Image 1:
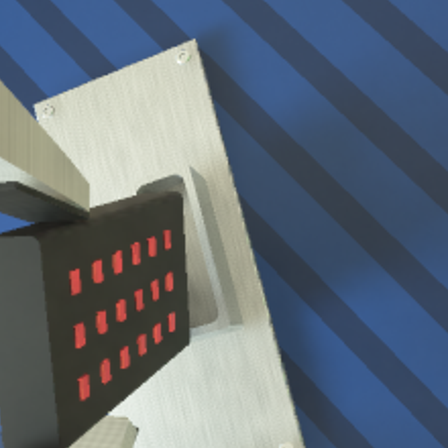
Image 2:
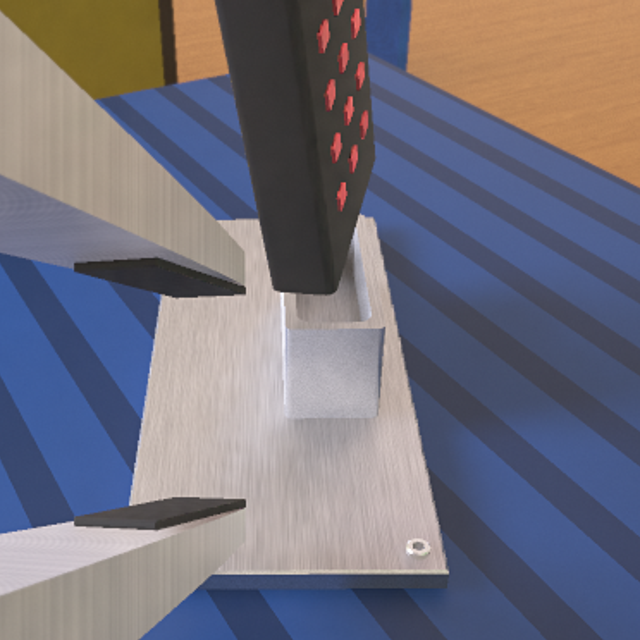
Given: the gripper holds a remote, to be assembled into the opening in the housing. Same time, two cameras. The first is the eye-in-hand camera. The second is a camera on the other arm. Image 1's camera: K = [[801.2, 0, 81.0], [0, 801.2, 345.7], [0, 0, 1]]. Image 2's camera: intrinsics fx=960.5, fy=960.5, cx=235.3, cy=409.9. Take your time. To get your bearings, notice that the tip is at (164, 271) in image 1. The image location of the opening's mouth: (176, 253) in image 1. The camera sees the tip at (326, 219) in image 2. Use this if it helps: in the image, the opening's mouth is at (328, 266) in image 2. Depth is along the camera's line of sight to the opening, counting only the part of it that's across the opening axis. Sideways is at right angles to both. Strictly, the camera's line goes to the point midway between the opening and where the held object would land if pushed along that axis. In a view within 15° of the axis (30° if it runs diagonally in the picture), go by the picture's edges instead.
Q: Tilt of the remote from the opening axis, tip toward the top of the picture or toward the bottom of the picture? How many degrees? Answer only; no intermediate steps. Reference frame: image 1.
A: up, 16 degrees
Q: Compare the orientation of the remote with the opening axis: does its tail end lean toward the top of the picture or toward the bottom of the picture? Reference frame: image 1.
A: down
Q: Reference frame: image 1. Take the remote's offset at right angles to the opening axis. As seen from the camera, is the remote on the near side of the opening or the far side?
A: near
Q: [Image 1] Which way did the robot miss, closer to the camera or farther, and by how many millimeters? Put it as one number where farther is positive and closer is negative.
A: -3.2 mm
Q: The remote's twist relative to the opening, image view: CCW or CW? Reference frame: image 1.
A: CW
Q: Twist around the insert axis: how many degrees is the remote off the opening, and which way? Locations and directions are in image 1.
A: 16°, clockwise
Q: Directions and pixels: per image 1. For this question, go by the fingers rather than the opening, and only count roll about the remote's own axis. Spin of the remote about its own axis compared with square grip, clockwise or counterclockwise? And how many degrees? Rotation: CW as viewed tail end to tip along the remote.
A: clockwise, 2 degrees
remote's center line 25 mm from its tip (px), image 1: (134, 287)
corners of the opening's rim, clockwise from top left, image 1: (133, 188), (181, 171), (220, 320), (171, 334)
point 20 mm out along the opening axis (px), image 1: (159, 245)
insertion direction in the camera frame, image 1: [0.37, 0.00, 0.93]
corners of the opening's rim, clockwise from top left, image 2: (291, 220), (354, 219), (373, 321), (297, 322)
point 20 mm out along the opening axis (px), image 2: (331, 190)
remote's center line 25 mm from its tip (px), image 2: (314, 127)
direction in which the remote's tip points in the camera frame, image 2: [0.17, 0.61, 0.77]
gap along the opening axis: 16.4 mm
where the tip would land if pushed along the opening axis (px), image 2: (324, 281)
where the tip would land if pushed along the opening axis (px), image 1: (177, 275)
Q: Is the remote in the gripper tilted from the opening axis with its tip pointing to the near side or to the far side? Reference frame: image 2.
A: far side
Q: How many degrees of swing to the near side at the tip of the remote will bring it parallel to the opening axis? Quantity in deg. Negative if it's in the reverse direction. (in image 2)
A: 14
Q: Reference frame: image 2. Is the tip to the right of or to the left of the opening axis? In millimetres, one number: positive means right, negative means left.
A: -0.9
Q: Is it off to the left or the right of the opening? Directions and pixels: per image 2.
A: left
